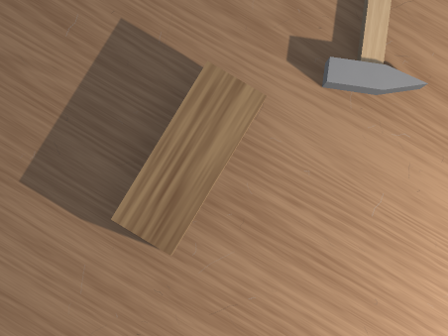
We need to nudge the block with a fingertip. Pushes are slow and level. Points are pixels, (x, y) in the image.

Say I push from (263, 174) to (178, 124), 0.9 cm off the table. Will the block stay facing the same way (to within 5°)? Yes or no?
No
